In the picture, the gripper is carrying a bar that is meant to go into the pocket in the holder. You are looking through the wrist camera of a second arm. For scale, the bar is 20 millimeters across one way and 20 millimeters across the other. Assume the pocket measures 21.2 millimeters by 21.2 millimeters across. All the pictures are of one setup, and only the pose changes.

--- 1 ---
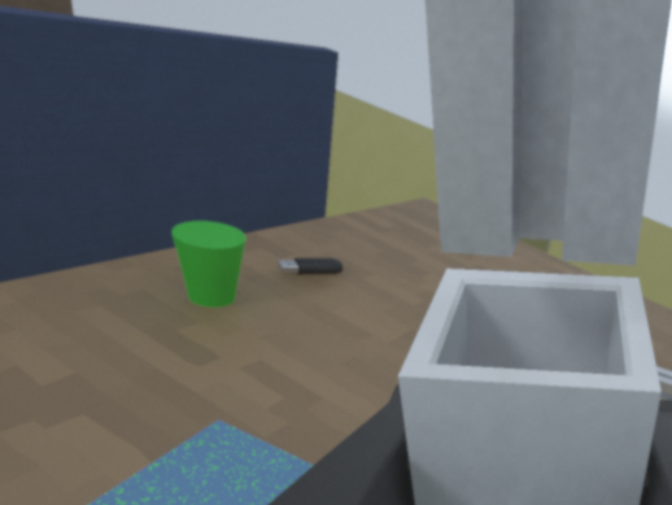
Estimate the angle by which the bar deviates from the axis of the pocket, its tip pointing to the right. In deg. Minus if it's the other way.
0

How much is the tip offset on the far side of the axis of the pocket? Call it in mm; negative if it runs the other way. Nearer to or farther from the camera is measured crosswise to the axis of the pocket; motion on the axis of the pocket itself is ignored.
+2.1

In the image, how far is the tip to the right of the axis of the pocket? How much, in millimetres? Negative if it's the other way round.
+0.9

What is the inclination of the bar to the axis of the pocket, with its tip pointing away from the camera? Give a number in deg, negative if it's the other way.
-1

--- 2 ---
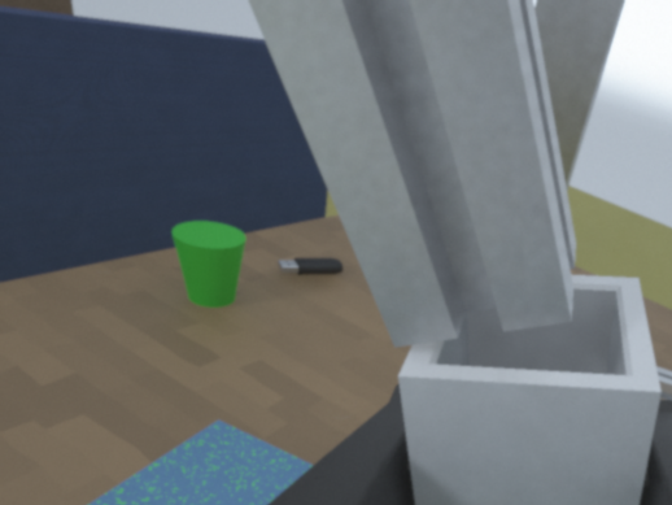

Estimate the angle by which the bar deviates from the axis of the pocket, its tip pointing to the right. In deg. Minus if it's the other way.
+14

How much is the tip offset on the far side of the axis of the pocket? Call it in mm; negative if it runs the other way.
+0.4

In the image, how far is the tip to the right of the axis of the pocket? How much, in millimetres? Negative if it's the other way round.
-5.4

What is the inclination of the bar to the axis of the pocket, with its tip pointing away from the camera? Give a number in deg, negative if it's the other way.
+1

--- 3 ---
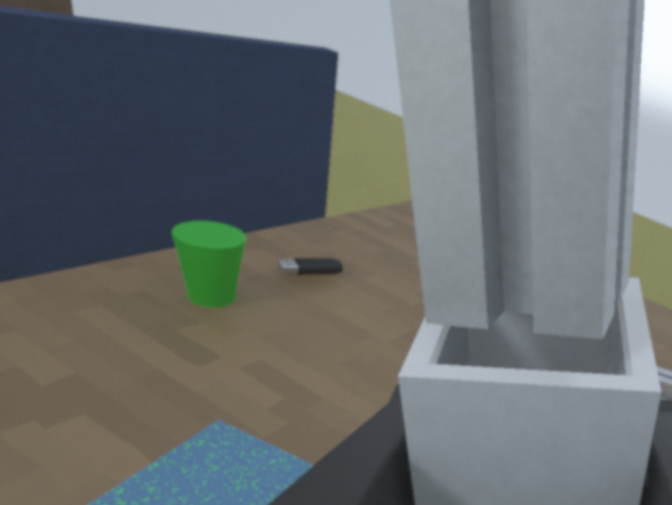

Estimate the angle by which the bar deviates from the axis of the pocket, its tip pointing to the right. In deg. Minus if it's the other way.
+3

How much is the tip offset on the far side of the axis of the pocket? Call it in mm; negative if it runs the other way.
+0.1

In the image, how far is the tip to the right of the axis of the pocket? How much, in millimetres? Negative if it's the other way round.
-0.1

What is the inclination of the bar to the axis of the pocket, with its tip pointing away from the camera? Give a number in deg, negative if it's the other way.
-8

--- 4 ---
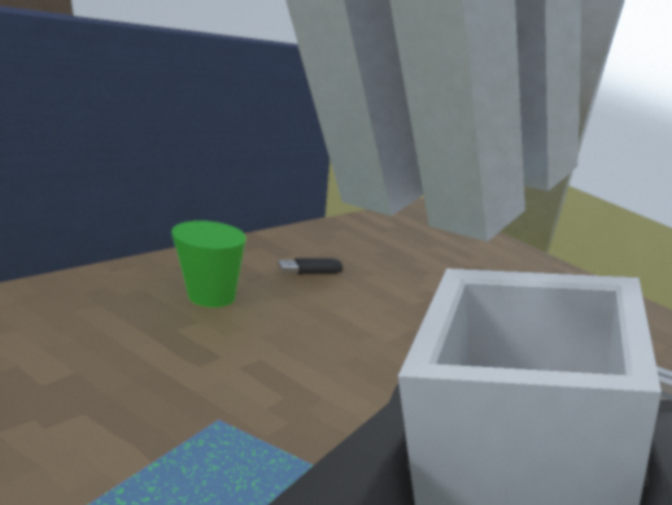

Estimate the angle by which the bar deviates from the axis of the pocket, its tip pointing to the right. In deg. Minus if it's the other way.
+4

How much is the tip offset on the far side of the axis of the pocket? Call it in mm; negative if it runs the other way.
+6.2

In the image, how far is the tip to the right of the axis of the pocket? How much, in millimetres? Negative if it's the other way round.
-8.7

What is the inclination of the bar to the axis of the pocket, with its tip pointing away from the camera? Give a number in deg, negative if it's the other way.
+8

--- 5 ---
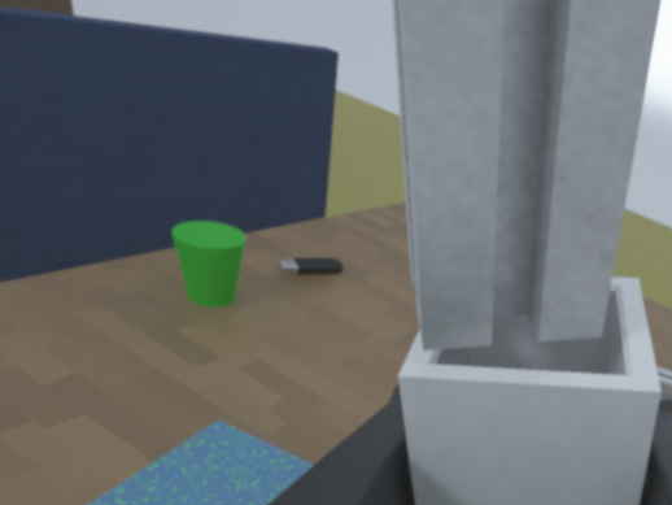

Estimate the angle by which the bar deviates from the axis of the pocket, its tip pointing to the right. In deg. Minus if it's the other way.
-3

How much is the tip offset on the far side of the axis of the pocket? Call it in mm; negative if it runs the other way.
+0.4

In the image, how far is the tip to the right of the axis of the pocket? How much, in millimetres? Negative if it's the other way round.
-4.7

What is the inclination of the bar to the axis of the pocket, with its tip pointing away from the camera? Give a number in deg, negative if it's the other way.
+3

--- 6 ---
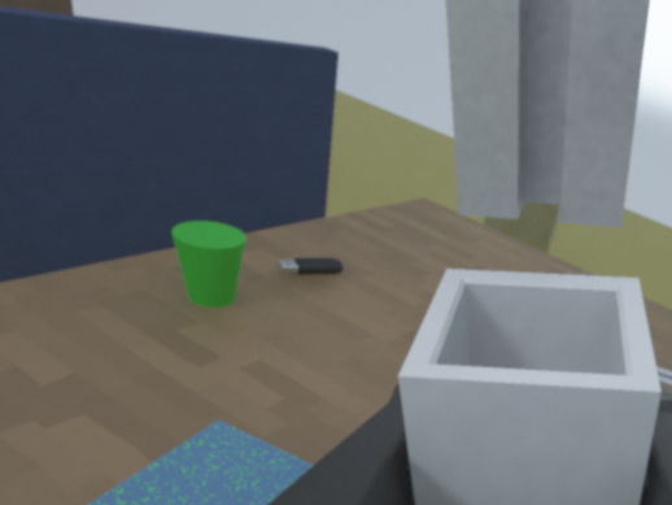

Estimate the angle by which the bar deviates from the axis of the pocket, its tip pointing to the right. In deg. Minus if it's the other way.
0

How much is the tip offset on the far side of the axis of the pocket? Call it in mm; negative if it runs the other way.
+15.3

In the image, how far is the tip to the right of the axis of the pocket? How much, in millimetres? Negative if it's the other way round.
+1.1

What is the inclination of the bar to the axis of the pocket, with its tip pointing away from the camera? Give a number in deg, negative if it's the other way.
+4

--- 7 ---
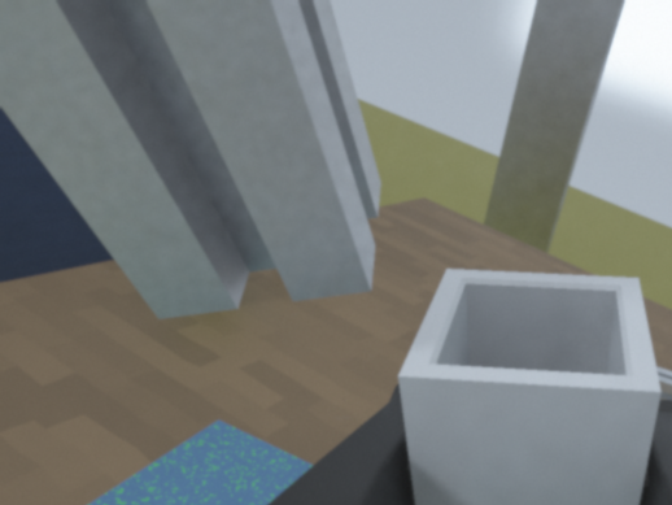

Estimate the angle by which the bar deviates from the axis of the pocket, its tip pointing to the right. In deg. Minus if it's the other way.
+7

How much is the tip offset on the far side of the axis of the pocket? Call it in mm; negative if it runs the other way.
-0.1

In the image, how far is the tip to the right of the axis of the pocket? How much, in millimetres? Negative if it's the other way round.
-27.7

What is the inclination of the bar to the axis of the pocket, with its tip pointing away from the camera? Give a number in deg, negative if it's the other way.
+12

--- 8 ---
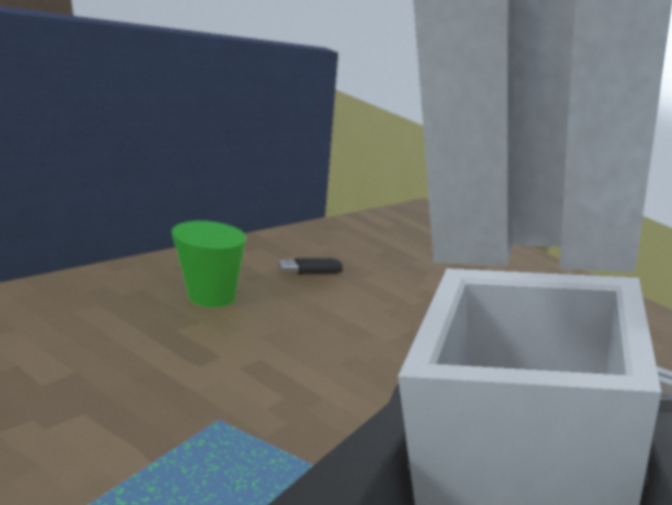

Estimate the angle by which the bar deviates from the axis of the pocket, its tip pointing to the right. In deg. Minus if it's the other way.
0

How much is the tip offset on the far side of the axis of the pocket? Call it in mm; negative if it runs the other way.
0.0

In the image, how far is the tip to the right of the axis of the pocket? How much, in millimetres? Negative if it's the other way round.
0.0

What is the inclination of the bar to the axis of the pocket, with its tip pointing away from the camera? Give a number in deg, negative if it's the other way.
0
